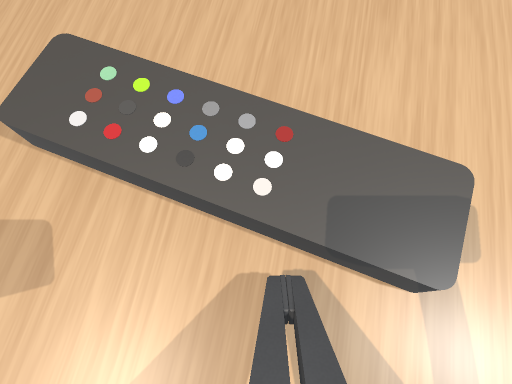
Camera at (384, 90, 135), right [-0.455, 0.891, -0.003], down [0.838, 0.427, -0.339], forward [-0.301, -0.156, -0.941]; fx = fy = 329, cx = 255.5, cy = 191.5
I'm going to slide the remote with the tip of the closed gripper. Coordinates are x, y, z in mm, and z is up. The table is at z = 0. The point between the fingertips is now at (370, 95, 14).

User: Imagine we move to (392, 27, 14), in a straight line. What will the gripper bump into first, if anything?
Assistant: Nothing

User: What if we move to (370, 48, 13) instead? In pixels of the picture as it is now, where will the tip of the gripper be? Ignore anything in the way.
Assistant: (174, 224)

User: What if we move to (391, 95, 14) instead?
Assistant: (258, 337)

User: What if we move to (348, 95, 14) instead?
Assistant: (310, 225)
